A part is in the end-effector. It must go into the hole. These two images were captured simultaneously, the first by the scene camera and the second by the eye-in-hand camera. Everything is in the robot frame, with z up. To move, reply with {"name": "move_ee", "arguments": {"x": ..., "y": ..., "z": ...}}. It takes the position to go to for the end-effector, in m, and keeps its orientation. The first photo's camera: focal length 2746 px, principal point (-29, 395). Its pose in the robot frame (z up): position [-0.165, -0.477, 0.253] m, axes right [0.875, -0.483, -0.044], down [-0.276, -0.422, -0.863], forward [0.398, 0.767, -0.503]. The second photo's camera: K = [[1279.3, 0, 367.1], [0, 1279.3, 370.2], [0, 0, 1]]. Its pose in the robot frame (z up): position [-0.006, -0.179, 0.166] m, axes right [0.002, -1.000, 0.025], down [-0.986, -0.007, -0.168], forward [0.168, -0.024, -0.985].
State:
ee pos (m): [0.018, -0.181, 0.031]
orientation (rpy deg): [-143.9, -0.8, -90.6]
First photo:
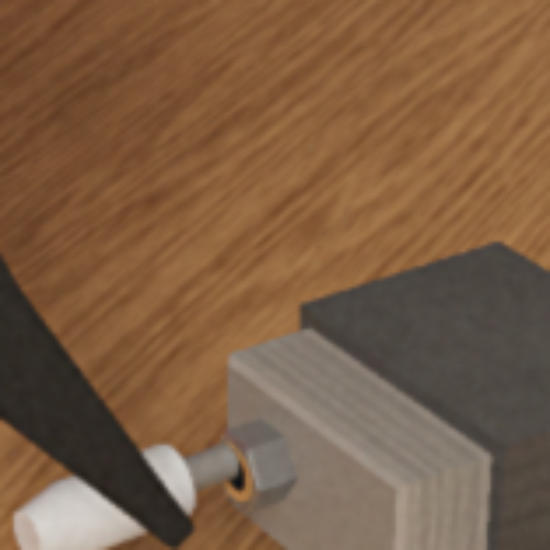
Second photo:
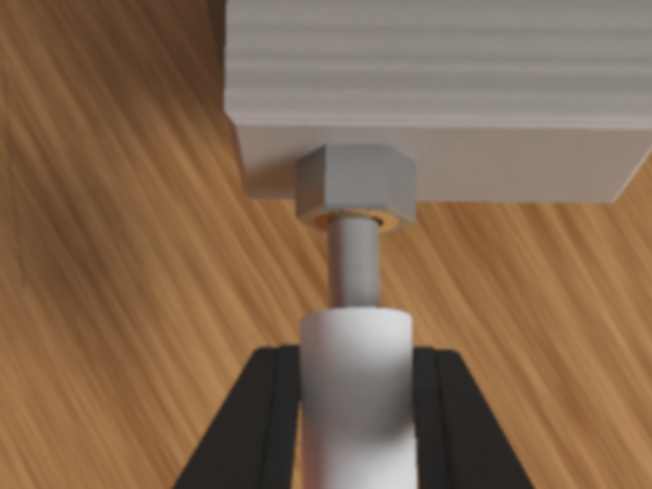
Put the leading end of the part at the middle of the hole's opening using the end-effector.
{"name": "move_ee", "arguments": {"x": 0.018, "y": -0.181, "z": 0.029}}
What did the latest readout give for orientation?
[-143.9, -0.8, -90.6]
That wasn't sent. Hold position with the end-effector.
{"name": "move_ee", "arguments": {"x": 0.018, "y": -0.181, "z": 0.031}}
